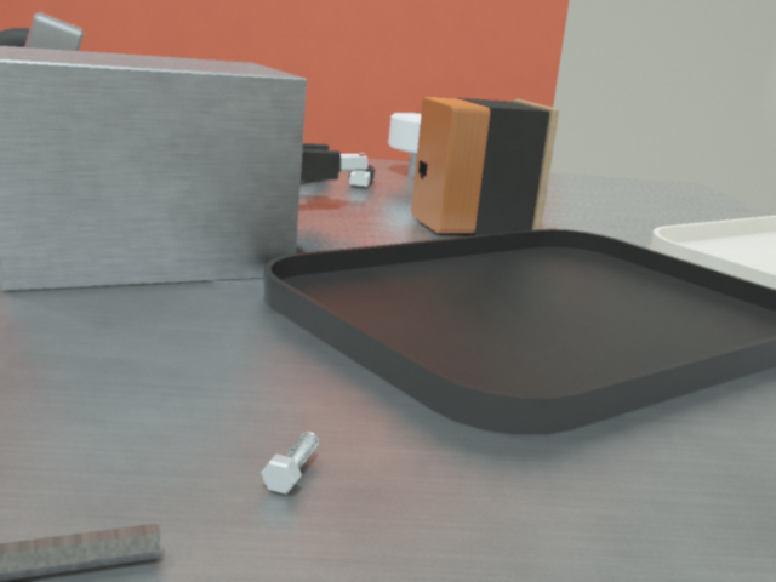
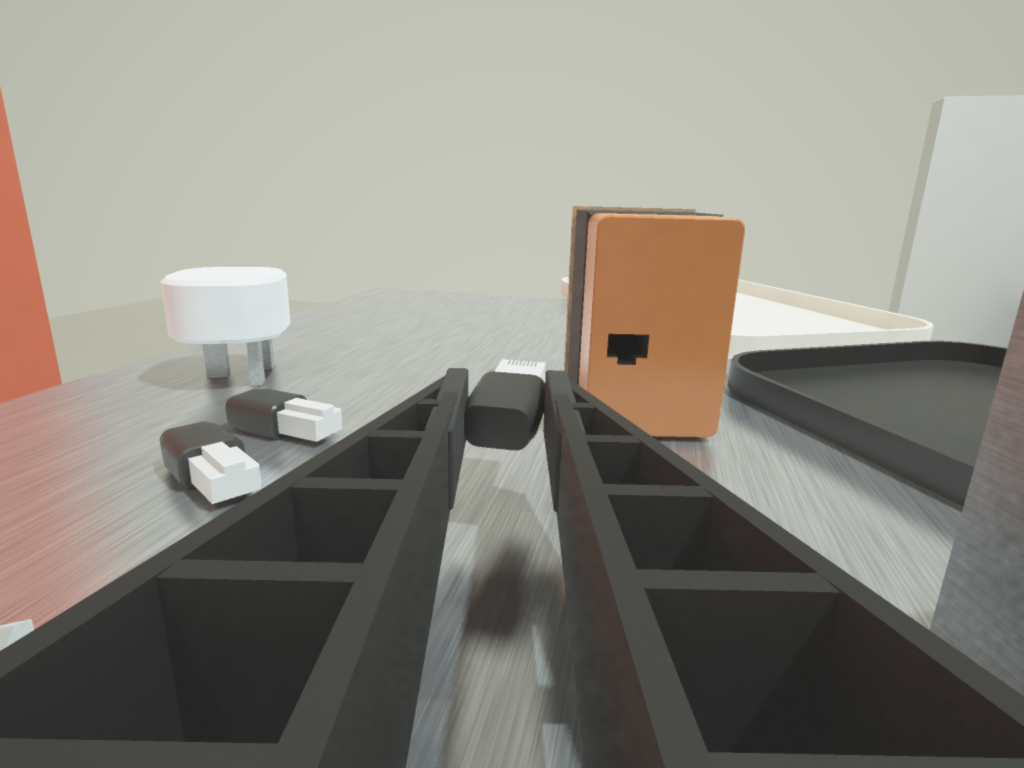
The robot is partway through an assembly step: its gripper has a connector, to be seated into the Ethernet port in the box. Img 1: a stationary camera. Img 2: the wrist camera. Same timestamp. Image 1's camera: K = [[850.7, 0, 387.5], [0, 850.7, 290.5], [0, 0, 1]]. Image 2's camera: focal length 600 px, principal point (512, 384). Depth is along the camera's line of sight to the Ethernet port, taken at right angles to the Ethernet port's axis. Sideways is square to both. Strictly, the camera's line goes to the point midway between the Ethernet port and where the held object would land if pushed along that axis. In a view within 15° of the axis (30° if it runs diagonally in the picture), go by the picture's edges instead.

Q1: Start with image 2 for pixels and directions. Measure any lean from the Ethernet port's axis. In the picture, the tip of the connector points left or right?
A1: right
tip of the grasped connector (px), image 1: (365, 161)
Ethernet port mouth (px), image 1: (422, 168)
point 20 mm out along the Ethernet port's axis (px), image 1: (388, 167)
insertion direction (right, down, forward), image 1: [0.94, -0.02, 0.35]
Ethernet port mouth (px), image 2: (627, 346)
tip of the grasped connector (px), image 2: (523, 372)
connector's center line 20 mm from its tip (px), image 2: (509, 401)
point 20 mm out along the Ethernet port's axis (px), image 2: (641, 363)
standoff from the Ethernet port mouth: 22.5 mm
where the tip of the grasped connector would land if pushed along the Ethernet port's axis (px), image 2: (522, 351)
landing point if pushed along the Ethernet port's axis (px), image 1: (402, 162)
